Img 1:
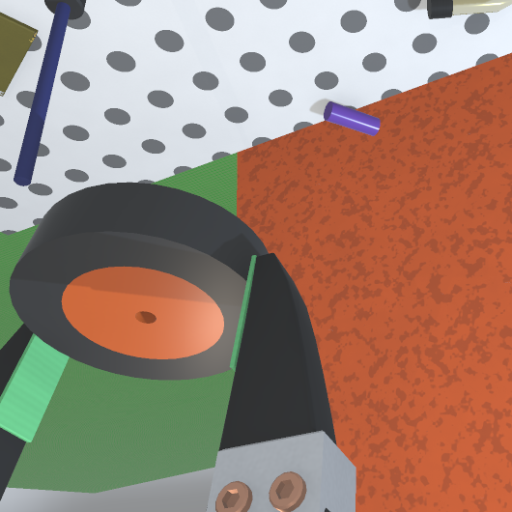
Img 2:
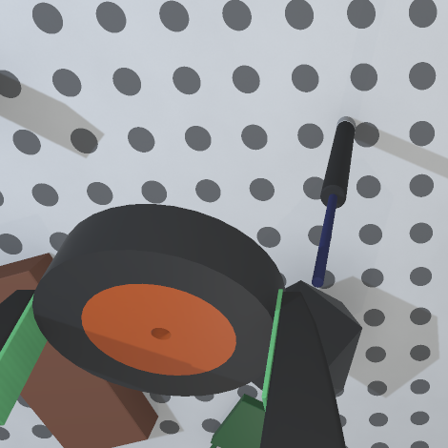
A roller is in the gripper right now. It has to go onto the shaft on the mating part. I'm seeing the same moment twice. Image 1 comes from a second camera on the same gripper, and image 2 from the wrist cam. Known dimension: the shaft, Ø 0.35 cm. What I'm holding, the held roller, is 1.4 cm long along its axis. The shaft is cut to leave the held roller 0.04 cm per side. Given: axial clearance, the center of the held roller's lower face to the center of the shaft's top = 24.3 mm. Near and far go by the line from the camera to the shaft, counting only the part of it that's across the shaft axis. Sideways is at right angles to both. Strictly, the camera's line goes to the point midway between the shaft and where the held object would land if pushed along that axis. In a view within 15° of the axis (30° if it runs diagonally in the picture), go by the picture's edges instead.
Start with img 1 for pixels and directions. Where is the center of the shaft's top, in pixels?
(21, 183)
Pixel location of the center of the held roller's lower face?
(162, 266)
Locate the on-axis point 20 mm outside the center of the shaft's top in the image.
(4, 256)
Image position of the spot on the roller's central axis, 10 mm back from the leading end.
(151, 300)
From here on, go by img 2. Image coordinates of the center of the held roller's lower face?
(178, 285)
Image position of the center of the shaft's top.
(317, 283)
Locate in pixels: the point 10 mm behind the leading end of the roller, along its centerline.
(166, 317)
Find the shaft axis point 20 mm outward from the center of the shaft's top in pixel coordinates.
(309, 324)
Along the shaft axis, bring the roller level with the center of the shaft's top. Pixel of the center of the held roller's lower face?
(206, 238)
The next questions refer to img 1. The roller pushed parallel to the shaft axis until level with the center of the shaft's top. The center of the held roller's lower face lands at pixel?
(169, 180)
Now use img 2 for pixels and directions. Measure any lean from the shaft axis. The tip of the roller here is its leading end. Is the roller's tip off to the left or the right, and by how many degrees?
The left, 5.9°
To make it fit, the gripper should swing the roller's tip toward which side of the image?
Right
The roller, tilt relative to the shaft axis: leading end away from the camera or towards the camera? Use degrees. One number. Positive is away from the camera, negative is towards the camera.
-14.0
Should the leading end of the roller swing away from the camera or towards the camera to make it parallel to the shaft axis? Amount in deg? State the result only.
away, 14.0°
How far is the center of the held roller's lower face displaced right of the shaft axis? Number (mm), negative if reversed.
-32.9
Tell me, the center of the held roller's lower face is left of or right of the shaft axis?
left
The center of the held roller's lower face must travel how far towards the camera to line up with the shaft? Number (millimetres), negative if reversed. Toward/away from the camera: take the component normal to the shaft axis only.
-1.9
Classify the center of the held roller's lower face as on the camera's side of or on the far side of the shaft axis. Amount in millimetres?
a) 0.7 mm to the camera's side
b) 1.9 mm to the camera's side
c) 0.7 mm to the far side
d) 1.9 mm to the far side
b
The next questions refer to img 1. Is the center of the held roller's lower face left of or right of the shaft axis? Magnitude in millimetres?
right, 30.8 mm
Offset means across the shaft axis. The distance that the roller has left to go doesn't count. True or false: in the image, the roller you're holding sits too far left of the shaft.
False
